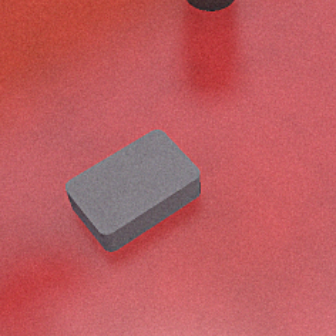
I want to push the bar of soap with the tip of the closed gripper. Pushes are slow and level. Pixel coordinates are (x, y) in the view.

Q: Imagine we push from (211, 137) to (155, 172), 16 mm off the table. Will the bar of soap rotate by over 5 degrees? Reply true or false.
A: false
